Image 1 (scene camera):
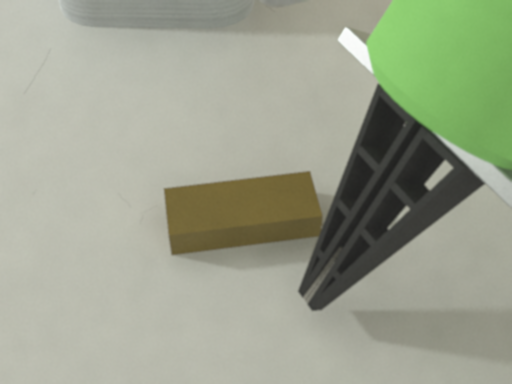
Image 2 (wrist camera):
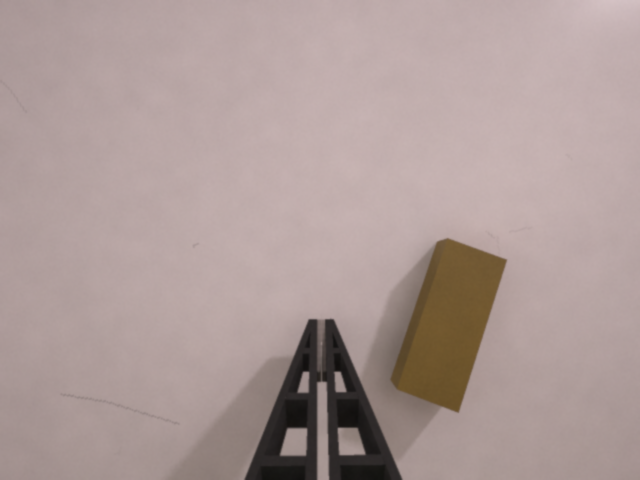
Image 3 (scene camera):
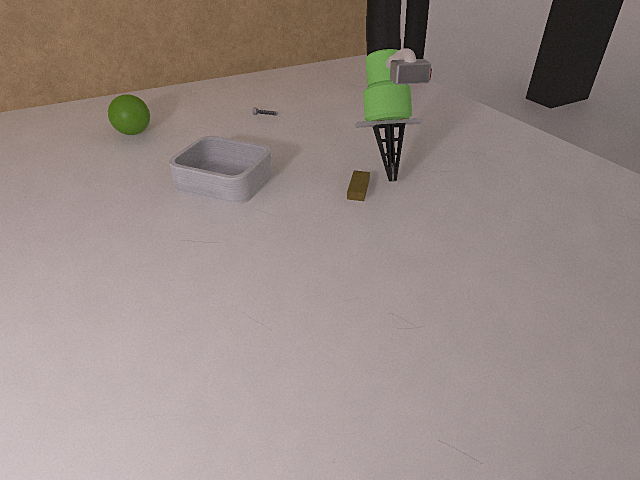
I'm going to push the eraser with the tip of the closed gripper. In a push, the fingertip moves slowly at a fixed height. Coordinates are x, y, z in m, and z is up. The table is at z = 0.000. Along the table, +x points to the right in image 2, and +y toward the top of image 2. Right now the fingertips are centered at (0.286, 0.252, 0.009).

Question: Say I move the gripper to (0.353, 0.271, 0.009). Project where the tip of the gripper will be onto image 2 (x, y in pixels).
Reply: (489, 272)

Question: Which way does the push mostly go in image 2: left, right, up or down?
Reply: right

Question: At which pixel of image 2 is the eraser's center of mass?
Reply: (447, 321)

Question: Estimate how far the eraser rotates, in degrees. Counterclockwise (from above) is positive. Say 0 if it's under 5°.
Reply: -37

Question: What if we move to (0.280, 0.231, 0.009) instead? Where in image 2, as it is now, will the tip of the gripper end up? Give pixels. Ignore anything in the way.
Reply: (304, 377)

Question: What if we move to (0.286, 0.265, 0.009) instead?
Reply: (321, 289)

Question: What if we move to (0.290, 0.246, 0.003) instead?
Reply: (330, 335)

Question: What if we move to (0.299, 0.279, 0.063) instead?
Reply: (372, 239)
